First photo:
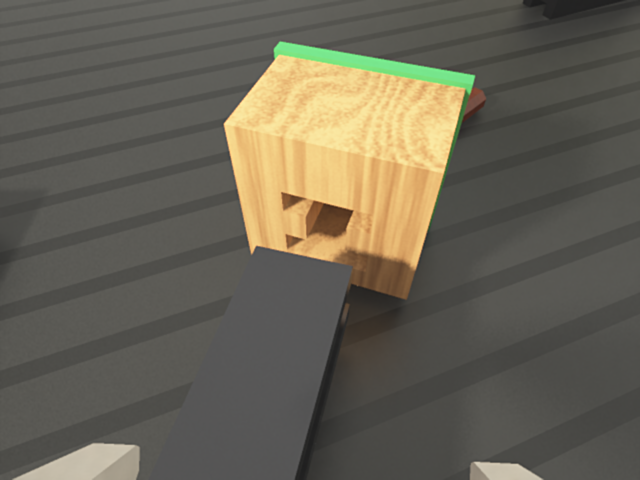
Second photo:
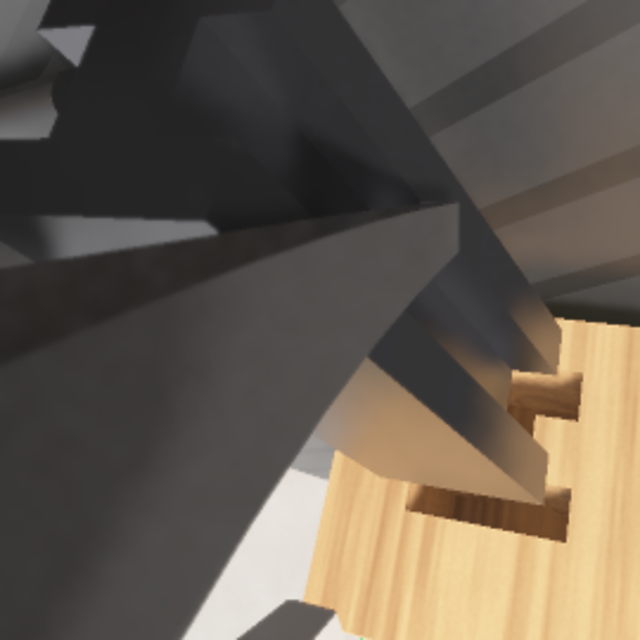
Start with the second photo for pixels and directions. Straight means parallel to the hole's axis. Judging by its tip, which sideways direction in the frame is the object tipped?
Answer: Right

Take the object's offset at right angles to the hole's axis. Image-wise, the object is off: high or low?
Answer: High

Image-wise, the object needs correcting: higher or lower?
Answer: Lower
